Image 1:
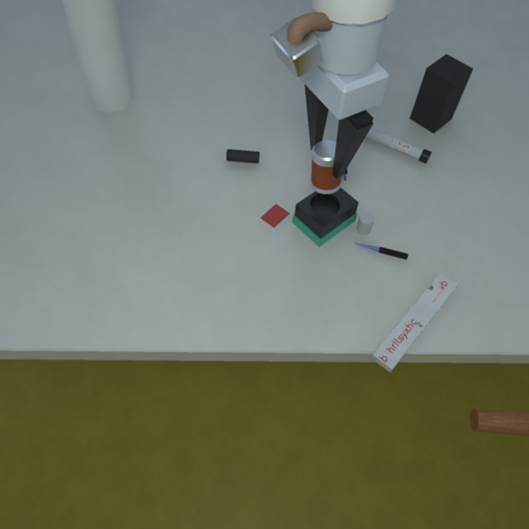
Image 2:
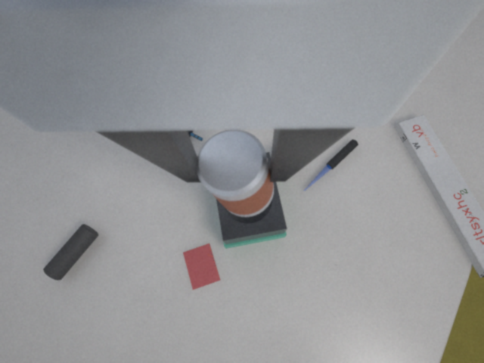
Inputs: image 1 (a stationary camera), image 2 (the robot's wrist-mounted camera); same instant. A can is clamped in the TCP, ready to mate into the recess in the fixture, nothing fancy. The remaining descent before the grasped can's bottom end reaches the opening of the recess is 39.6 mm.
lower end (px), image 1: (325, 184)
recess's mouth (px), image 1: (325, 204)
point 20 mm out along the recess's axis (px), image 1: (326, 194)
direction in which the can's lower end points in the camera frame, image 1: [0.05, 0.62, 0.78]
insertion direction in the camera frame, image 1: [-0.02, 0.54, 0.84]
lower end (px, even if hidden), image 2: (246, 190)
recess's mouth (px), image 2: (247, 199)
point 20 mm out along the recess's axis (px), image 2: (247, 192)
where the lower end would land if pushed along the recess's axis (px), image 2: (248, 204)
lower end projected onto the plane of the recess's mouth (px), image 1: (322, 205)

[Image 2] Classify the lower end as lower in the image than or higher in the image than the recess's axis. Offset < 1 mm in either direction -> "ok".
lower

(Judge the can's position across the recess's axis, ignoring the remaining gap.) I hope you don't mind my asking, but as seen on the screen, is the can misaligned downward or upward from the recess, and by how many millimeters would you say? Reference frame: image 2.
Downward, 4.5 mm

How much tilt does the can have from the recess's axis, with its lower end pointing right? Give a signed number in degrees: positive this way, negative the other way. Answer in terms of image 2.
7
